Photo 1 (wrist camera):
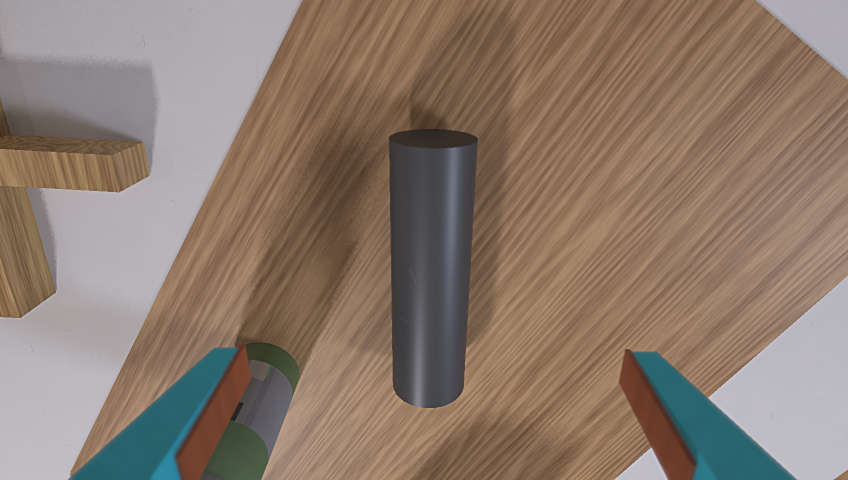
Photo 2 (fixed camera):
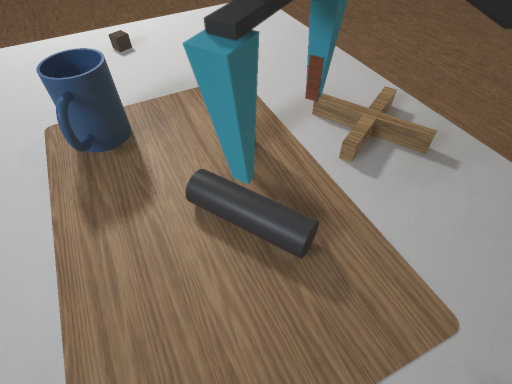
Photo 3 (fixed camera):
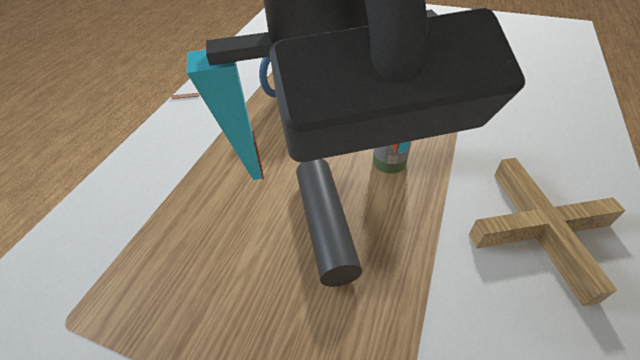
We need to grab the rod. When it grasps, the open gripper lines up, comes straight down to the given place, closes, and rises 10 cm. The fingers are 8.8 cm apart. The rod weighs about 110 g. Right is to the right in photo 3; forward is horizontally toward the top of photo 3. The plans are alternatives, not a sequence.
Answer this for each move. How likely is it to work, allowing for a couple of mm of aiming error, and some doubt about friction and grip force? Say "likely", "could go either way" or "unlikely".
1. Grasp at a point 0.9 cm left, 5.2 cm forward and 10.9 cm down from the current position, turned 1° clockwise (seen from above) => likely
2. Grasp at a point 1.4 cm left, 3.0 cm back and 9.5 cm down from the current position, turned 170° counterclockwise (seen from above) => could go either way
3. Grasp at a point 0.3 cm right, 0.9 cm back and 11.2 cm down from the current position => likely
